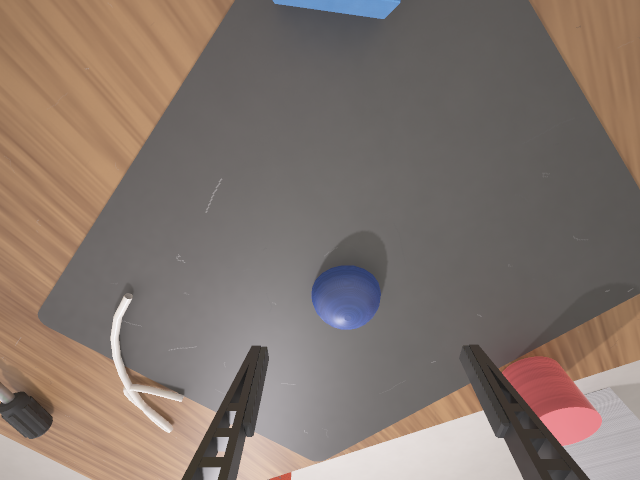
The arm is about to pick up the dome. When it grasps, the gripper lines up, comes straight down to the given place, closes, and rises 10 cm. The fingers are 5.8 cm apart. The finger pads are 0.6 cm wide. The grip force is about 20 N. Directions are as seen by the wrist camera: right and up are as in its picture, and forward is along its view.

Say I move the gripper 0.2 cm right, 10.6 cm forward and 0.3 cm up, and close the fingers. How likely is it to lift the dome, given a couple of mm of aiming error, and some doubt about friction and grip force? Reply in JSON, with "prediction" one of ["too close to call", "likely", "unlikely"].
{"prediction": "unlikely"}
